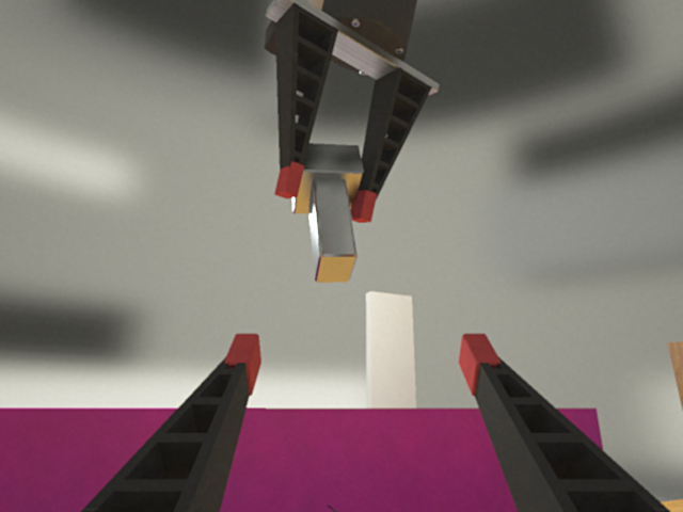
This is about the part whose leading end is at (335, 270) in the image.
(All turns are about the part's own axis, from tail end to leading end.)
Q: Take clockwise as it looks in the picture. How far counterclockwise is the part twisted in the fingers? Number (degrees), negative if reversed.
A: 25.2

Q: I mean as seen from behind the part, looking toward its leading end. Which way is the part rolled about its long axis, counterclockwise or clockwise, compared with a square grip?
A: clockwise

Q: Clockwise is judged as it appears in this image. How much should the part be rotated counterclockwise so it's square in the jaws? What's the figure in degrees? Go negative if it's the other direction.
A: -25.2

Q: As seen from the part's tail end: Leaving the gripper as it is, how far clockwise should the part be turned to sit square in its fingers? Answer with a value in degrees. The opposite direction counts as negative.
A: -25.2
